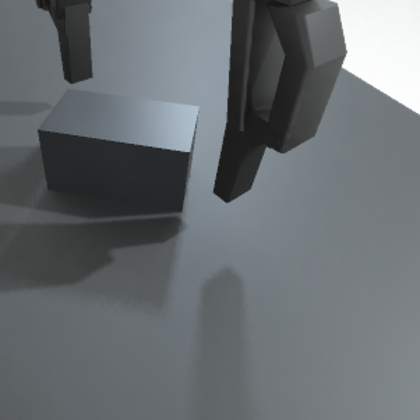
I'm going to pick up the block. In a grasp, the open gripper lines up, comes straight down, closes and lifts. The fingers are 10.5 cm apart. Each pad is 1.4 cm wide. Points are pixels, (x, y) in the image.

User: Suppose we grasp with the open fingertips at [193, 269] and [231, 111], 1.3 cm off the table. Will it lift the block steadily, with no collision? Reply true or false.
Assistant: false
